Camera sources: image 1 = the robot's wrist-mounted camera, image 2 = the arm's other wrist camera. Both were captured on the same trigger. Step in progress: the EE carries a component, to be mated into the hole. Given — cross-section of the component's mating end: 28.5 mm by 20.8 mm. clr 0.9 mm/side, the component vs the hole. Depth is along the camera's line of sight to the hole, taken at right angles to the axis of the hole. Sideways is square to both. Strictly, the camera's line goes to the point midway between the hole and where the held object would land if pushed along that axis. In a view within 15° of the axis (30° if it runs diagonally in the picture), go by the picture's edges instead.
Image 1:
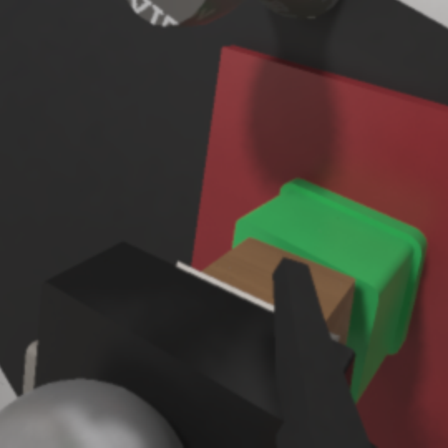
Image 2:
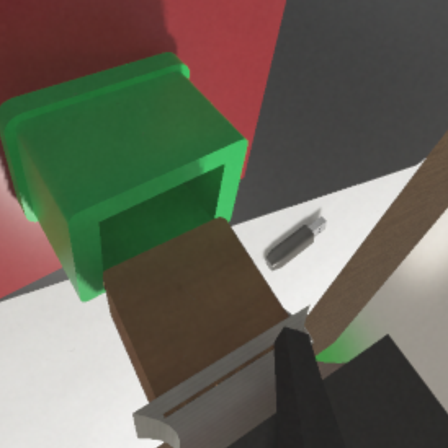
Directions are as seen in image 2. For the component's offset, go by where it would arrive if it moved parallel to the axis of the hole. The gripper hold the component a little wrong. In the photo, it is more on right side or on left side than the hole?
Left side
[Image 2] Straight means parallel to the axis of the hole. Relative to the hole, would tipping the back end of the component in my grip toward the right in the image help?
Yes
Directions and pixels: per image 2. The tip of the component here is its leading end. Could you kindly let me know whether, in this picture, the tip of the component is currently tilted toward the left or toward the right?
The tip is tilted toward the right.
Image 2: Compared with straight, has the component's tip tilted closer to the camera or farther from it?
Closer to the camera.
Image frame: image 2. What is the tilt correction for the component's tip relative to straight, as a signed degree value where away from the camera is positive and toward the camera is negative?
+1.8°
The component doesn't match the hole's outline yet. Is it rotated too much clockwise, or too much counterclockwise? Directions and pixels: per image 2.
It's rotated too much counterclockwise.
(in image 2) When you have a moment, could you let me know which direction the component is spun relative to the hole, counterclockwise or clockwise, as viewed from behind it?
Counterclockwise
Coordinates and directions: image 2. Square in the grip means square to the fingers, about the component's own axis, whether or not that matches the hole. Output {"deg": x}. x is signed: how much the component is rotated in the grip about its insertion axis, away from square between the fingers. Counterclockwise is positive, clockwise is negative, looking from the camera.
{"deg": 25.2}
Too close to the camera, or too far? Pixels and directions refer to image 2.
Too far.
